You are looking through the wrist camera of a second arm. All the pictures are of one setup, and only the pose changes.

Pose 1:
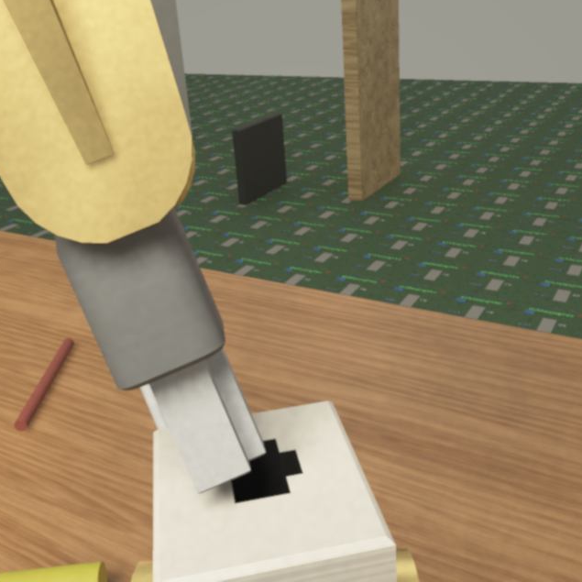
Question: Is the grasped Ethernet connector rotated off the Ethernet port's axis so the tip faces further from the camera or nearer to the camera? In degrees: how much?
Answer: 15° nearer

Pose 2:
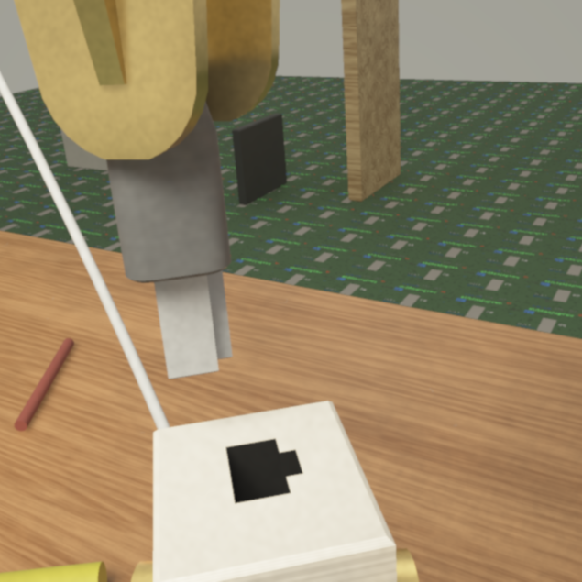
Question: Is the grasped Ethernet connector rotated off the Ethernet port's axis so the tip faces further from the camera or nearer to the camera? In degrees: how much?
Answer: 0°

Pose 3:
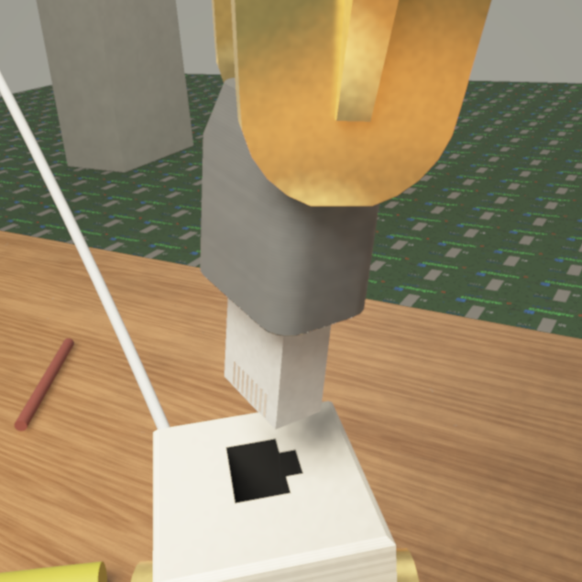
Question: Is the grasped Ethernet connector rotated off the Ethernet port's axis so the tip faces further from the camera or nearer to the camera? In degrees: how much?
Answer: 8° further

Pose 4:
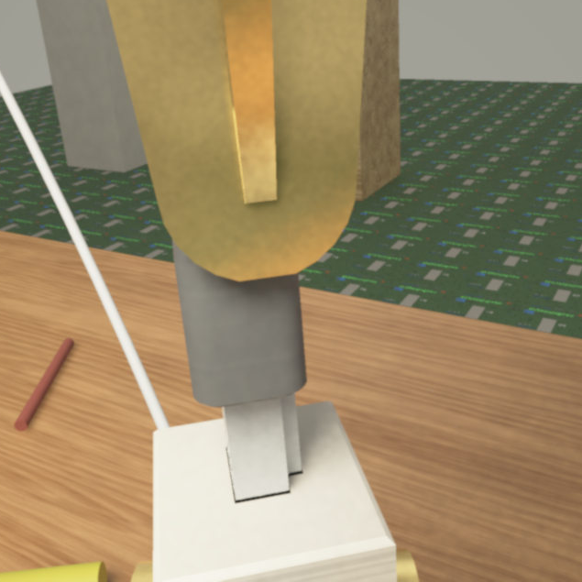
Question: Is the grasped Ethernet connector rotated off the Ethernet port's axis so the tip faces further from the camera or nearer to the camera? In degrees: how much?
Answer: 0°

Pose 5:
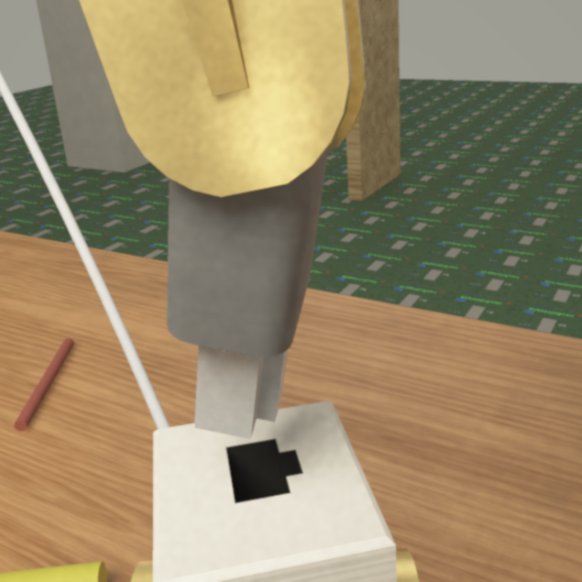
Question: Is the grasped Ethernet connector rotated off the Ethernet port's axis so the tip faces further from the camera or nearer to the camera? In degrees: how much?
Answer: 14° further

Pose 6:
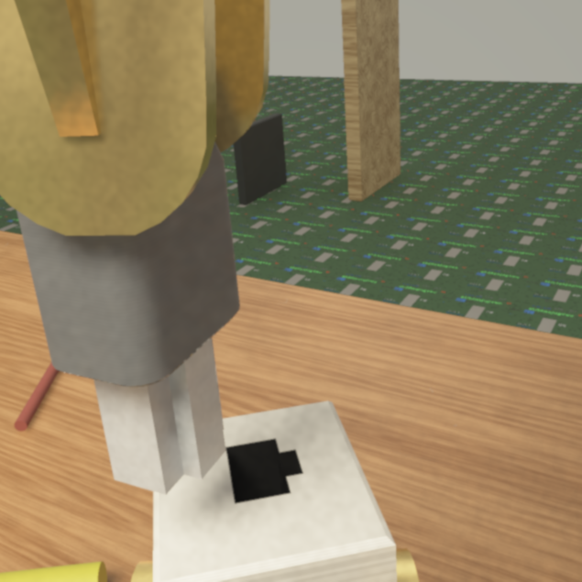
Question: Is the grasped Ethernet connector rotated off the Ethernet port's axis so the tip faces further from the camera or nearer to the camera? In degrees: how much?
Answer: 3° further

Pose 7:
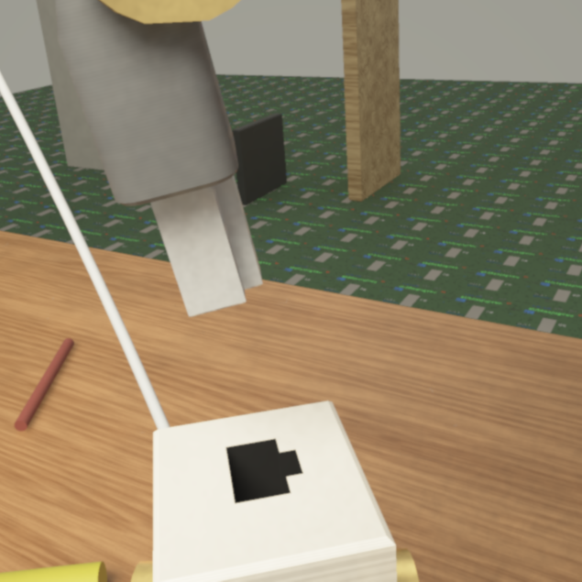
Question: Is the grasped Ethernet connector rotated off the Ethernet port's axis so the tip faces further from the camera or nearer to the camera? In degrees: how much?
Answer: 3° further

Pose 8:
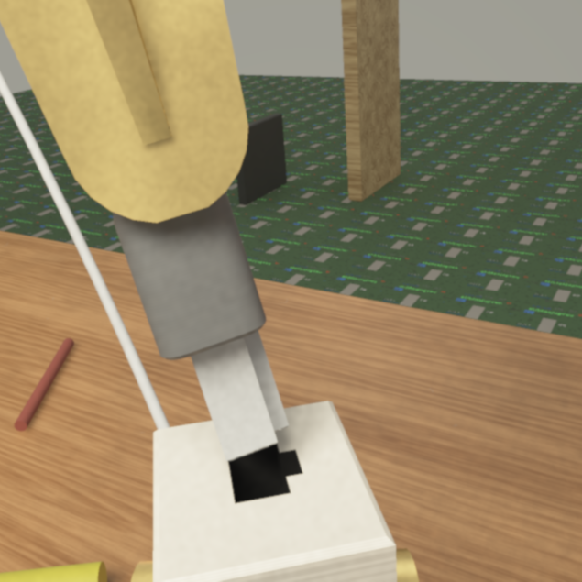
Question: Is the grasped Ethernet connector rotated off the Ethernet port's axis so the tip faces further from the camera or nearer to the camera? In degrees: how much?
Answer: 10° nearer
